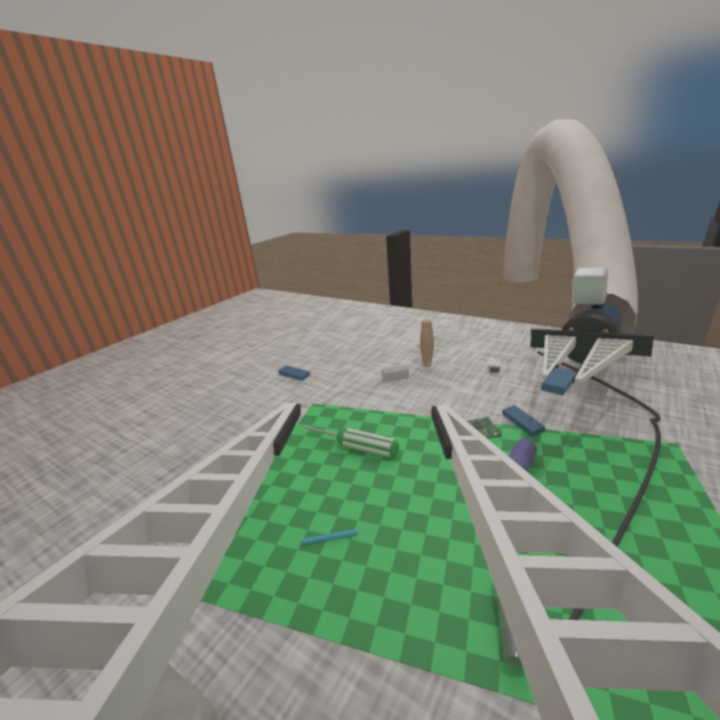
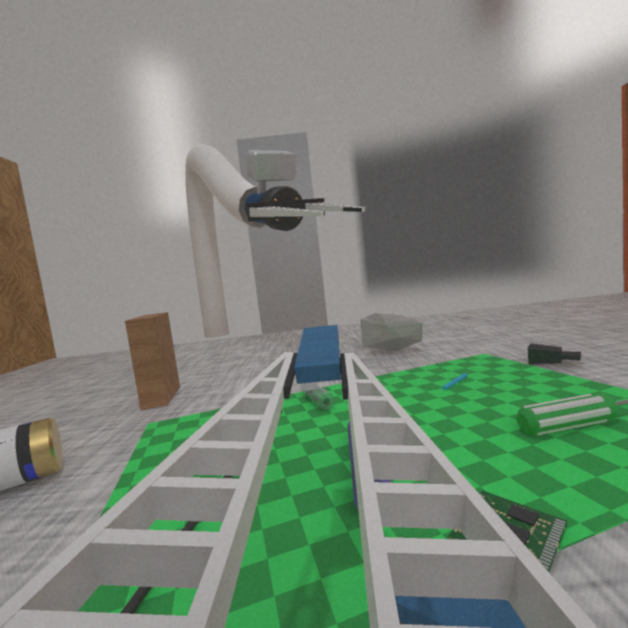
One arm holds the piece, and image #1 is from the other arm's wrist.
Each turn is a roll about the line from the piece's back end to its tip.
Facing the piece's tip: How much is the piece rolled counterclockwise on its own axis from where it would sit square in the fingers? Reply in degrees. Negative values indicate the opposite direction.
-7

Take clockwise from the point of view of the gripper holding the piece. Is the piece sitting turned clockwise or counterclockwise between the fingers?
counterclockwise
